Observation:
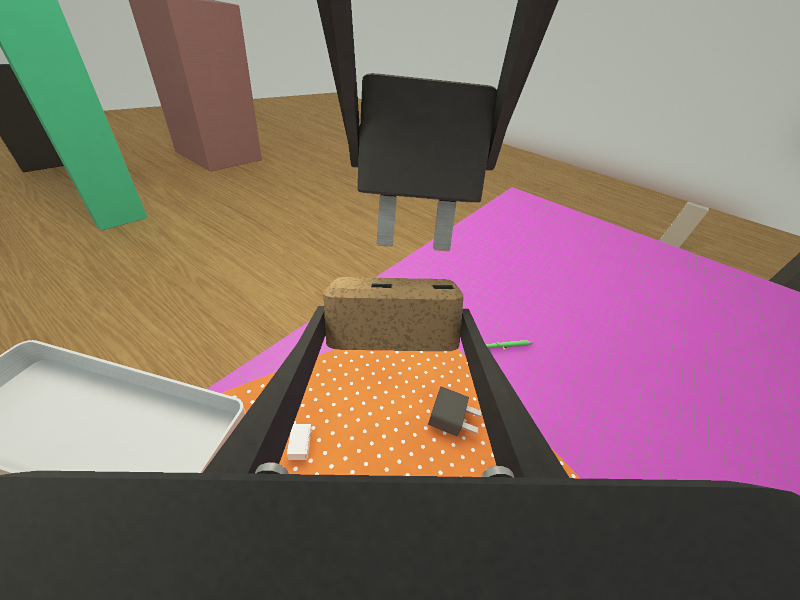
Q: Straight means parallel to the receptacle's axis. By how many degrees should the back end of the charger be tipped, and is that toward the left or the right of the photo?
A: 3.7°, toward the left.
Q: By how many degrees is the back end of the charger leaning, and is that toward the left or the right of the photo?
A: 3.7°, toward the right.
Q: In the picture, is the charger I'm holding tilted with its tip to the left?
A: Yes
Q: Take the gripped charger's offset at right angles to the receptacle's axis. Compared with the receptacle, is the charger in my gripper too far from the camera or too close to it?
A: It's too far from the camera.
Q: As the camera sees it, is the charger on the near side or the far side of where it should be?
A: the far side
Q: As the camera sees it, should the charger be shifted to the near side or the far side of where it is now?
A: the near side
